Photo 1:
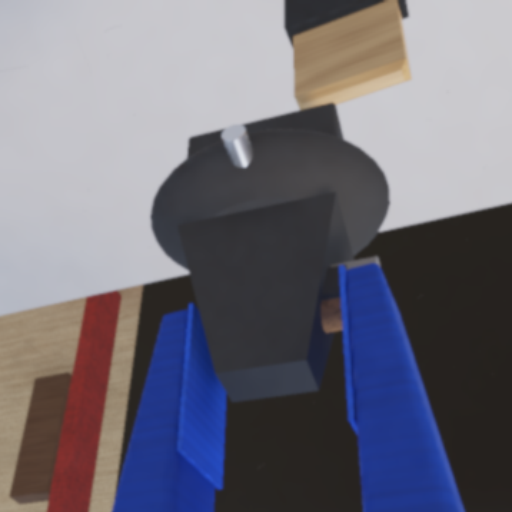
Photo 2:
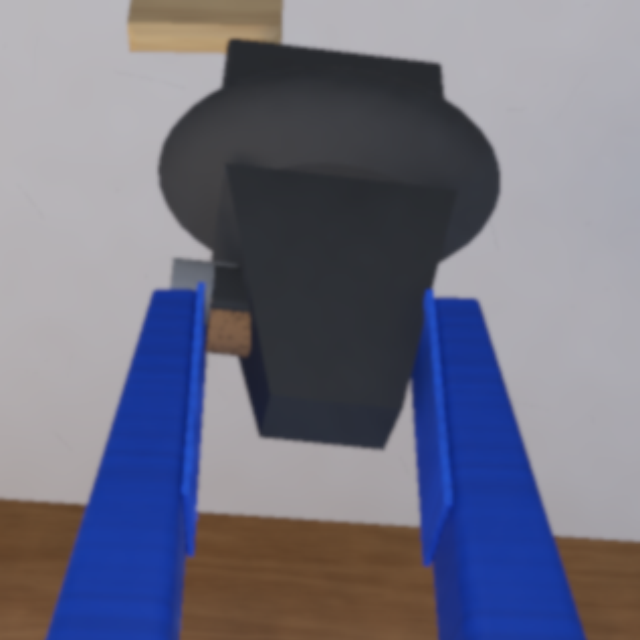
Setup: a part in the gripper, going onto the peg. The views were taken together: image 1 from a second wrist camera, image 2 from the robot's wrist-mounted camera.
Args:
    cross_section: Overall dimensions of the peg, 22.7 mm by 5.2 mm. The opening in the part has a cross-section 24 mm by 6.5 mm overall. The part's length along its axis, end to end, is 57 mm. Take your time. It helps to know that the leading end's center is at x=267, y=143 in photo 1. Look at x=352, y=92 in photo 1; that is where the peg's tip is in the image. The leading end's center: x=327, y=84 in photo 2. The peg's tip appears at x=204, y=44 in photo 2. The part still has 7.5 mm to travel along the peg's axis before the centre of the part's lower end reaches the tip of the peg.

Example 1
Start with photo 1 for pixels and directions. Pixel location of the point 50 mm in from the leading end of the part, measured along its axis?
x=267, y=345

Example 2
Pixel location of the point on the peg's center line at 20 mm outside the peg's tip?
x=358, y=160

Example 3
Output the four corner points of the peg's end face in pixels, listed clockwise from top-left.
x=302, y=103, x=401, y=69, x=404, y=80, x=306, y=113

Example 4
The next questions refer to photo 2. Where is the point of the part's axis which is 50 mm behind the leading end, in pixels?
x=328, y=371

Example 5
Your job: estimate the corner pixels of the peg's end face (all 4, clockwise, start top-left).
x=135, y=35, x=273, y=38, x=272, y=53, x=136, y=50

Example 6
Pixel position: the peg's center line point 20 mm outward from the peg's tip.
x=196, y=139

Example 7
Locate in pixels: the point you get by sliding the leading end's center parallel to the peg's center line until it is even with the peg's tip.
x=327, y=50

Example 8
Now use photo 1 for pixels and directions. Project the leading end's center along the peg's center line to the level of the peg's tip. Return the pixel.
x=267, y=119

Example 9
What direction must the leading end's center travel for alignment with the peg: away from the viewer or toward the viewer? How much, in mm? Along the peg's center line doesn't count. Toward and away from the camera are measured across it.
Toward, 5 mm

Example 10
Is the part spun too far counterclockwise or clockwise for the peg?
Clockwise

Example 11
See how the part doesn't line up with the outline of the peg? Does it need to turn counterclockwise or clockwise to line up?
counterclockwise

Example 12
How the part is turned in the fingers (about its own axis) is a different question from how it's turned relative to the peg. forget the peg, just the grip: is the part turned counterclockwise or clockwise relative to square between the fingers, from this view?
clockwise

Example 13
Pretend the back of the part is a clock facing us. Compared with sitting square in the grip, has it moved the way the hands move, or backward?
It has moved the way the hands move, 6°.

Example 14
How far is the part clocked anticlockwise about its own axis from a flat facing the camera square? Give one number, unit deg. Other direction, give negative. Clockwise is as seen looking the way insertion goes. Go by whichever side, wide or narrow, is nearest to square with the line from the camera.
15
